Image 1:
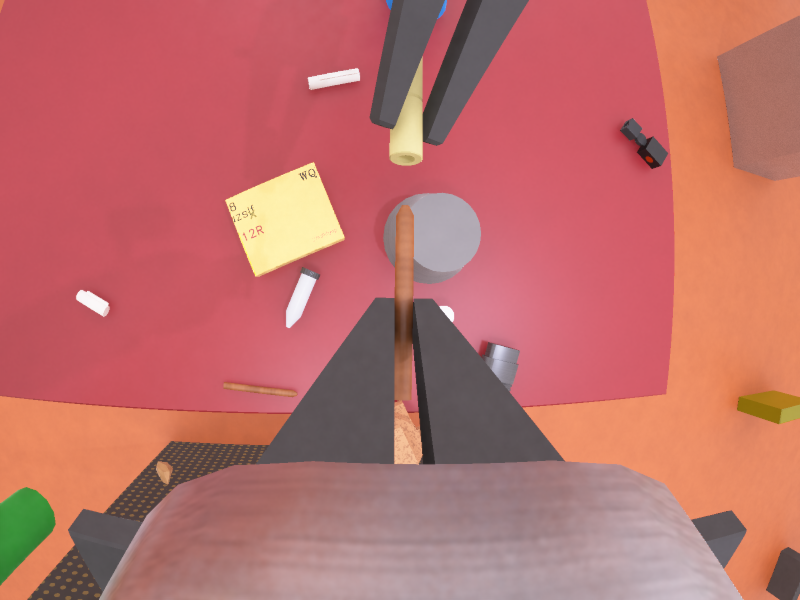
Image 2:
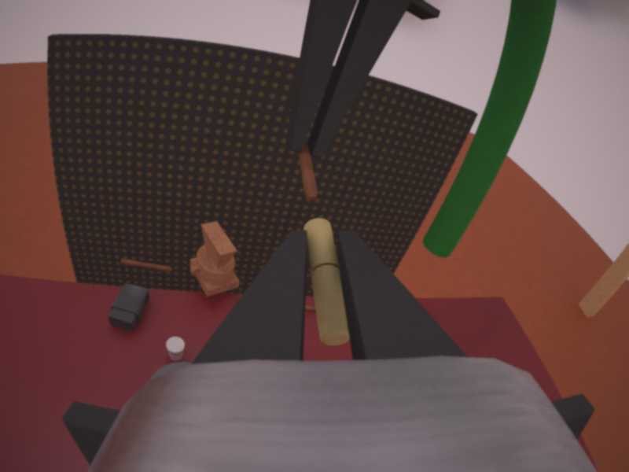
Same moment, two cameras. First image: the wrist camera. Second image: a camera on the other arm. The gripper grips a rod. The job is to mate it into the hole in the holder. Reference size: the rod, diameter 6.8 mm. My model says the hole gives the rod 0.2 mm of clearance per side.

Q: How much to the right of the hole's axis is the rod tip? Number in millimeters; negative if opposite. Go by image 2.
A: 0
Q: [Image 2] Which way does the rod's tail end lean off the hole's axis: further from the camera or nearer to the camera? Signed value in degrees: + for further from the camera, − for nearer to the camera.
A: 0
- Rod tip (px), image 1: (405, 206)
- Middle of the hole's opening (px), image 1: (406, 159)
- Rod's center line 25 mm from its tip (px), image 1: (404, 270)
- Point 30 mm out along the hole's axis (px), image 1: (404, 231)
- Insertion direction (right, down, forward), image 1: [0.02, -0.99, 0.11]
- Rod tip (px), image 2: (312, 198)
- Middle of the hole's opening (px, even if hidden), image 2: (317, 227)
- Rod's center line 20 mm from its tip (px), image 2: (307, 174)
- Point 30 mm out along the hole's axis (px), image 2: (309, 185)
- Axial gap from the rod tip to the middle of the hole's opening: 20 mm
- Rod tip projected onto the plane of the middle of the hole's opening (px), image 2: (317, 227)
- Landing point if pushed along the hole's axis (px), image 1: (406, 159)
